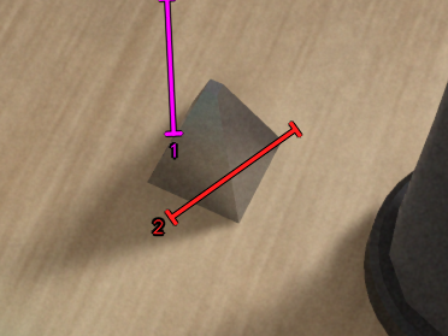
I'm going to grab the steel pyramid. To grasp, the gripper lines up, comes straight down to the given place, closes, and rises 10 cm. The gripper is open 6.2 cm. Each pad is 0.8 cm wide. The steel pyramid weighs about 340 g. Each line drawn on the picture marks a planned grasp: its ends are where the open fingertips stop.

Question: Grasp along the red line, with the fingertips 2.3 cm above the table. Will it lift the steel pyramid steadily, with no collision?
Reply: No.
